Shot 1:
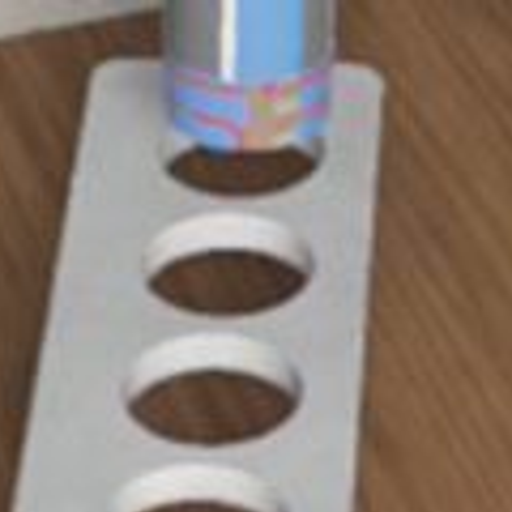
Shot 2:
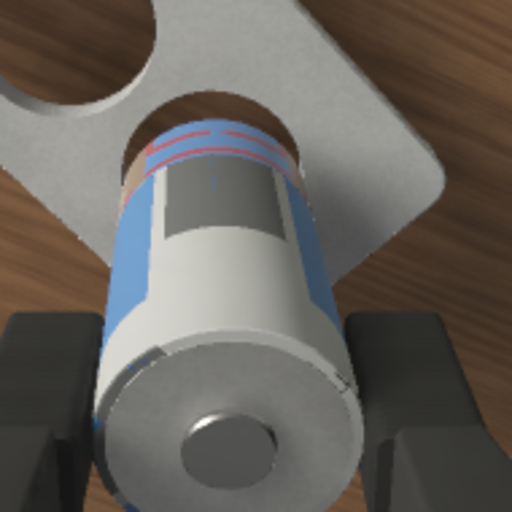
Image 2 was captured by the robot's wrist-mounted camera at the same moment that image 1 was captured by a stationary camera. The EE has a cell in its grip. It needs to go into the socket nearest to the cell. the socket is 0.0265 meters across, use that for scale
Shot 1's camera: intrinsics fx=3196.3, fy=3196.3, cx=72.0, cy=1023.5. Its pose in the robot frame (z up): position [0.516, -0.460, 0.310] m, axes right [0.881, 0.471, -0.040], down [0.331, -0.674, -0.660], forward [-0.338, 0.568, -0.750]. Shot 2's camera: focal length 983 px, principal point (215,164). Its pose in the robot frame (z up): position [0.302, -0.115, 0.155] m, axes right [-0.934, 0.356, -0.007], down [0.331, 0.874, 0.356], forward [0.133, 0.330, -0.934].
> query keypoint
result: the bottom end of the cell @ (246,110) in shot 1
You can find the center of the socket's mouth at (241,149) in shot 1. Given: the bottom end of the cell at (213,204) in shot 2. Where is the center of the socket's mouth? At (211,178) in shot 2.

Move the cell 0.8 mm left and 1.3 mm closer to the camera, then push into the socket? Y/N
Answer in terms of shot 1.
No. Tilt the cell's tail end 4 degrees closer to the camera, pivoting on its tip. Then make that move, and guide it straight in.
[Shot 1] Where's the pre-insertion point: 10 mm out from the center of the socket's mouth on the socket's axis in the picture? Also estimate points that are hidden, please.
(241,94)
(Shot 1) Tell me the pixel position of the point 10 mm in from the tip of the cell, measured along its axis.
(248,51)
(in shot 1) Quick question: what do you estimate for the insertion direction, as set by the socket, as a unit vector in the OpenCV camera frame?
[0.04, 0.66, 0.75]
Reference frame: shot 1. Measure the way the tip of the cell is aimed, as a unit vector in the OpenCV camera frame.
[0.01, 0.71, 0.70]
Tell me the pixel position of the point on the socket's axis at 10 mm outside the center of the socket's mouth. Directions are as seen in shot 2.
(211,205)
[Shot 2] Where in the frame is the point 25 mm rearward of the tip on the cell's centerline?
(219,301)
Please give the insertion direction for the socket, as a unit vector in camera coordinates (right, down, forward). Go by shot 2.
[0.01, -0.36, 0.93]
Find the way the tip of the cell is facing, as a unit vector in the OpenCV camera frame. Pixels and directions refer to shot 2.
[-0.03, -0.42, 0.91]
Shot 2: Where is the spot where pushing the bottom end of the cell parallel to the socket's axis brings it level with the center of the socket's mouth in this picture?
(214,187)
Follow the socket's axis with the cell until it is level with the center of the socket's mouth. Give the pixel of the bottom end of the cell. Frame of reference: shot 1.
(246,145)
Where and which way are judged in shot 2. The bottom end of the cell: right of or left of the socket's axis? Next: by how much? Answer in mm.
0.4 mm right
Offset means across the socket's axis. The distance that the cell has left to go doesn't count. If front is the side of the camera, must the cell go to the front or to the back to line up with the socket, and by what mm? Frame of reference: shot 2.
To the front, 1.5 mm.
